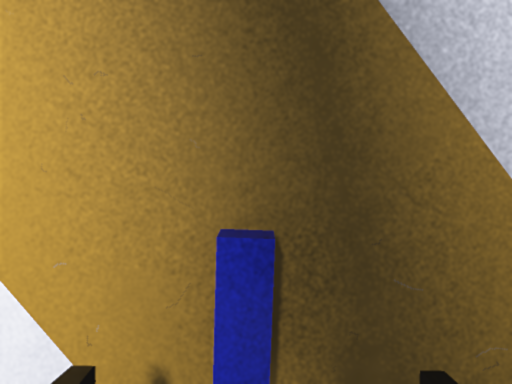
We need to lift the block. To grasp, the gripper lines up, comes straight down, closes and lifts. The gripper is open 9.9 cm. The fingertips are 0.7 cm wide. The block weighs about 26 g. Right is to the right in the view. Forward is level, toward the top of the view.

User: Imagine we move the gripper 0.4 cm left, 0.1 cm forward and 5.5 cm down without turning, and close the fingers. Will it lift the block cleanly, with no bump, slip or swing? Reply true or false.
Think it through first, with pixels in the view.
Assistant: Open fingertips: (136, 305) and (362, 307)
Their height above the table: 1.0 cm
Way in: clear.
The fingers overlap it by 0.9 cm from their tips.
Width at the pads: 2.3 cm
Once gripped, the pads press on it head-on.
Weight: about 26 g
Center of mass: (244, 305), 0.1 cm horizontally from the middle of where it's gripped
The pads can hold that.
Answer: true
